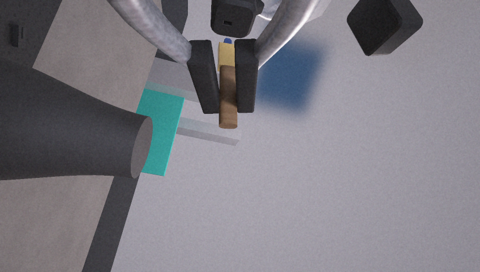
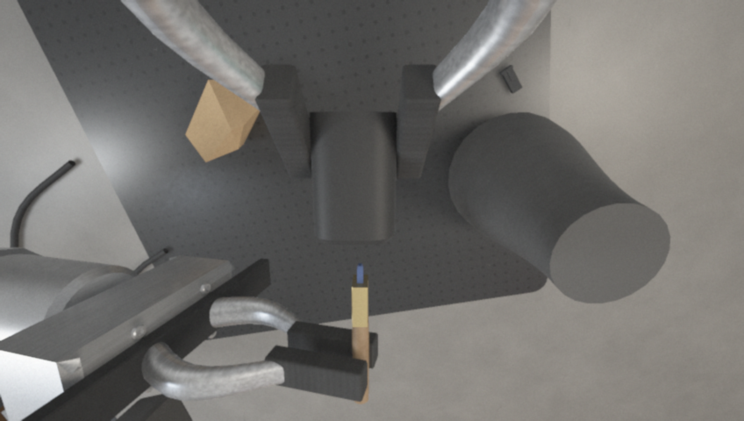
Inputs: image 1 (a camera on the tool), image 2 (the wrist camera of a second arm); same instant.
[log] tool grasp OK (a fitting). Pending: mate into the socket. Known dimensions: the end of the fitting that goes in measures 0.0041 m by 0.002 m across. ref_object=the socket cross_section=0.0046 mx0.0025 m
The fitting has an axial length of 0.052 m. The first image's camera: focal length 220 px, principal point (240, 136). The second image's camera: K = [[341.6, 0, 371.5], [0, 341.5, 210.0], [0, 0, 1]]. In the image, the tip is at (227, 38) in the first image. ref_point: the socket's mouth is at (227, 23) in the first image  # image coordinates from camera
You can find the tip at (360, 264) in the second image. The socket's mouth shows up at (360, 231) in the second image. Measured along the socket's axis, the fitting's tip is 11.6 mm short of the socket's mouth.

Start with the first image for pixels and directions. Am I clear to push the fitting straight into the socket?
Yes. It's lined up and straight, so guide it straight in.

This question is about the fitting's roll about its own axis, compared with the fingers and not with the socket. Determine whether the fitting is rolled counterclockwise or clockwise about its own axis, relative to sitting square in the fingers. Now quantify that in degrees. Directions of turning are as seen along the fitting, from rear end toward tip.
Hard to tell from this view: probably between 25° clockwise and 8° counterclockwise. A closer look or another angle would help.
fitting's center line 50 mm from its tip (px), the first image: (228, 122)
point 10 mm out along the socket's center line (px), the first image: (227, 36)
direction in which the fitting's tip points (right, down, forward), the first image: [-0.03, -0.92, 0.39]
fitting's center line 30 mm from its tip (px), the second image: (360, 343)
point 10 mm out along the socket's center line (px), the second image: (360, 259)
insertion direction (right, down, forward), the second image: [0.00, -0.97, -0.25]
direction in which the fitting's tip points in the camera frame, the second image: [0.00, -0.97, -0.25]
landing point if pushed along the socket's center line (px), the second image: (359, 231)
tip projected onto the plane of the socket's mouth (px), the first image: (227, 23)

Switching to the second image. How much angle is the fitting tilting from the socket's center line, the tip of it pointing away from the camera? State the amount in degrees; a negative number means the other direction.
0
